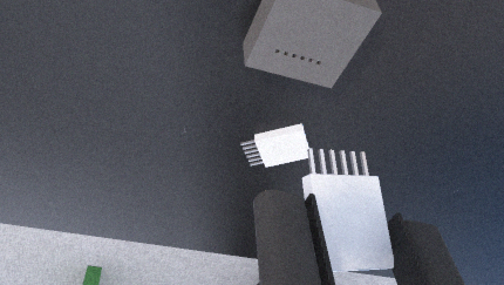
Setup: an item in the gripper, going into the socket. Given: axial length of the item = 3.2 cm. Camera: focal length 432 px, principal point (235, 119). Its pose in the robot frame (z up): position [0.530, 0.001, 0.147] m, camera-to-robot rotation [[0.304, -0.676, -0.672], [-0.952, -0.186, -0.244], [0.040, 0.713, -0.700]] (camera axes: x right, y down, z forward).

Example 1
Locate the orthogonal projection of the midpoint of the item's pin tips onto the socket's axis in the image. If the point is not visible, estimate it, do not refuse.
(323, 166)
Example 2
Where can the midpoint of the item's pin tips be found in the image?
(336, 150)
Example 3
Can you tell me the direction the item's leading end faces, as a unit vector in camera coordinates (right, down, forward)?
[-0.06, -0.93, 0.37]
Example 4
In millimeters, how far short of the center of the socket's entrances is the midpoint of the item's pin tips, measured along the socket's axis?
52.9 mm
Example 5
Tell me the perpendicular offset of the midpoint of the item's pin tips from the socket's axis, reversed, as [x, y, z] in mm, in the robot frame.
[-7.7, 0.3, 0.0]
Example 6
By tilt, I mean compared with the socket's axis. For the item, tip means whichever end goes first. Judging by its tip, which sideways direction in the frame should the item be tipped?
Left
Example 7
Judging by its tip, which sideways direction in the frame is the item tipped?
Right
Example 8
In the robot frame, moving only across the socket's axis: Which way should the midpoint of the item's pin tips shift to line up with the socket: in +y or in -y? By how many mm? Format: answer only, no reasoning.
0.3 mm +y
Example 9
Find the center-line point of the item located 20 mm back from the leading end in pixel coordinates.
(347, 222)
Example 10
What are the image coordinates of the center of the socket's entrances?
(298, 57)
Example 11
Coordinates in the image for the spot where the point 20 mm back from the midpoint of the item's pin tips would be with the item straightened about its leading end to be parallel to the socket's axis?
(352, 211)
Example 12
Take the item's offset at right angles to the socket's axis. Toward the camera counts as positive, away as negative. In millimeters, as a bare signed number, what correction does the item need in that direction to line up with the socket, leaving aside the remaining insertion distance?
-6.1
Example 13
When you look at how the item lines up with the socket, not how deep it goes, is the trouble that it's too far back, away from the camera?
No
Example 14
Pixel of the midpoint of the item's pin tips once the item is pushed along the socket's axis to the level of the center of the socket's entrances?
(307, 41)
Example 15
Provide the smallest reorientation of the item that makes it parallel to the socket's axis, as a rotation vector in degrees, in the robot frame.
[-8, 21, 0]
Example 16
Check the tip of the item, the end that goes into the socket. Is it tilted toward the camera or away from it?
Toward the camera
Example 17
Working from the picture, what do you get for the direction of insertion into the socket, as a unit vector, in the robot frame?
[0.00, 0.00, -1.00]
